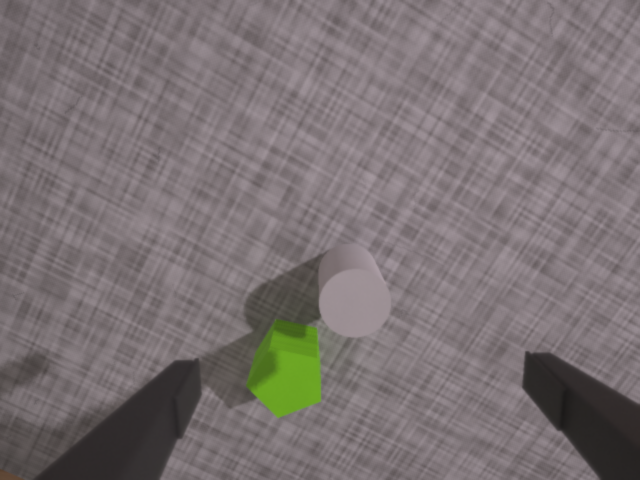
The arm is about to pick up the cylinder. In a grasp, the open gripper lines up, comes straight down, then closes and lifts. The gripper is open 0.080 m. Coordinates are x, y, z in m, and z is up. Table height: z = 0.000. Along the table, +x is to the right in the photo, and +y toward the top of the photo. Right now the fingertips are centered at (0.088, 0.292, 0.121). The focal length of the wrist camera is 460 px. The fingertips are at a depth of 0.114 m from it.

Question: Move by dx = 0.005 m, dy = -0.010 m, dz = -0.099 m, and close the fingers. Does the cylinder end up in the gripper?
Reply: Yes.

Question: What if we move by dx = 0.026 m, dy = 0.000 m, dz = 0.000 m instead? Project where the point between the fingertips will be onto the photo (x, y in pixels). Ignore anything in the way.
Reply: (466, 372)

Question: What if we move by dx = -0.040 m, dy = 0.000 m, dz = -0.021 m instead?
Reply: (219, 337)

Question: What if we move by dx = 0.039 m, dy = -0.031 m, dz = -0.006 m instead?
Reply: (498, 463)

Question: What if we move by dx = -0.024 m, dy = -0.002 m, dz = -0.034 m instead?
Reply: (278, 326)

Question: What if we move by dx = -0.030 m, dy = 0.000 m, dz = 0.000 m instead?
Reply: (239, 373)

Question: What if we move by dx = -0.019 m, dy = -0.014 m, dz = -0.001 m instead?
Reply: (287, 419)

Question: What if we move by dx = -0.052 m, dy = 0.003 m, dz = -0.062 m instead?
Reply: (208, 283)

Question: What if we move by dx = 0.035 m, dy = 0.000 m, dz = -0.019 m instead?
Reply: (477, 340)
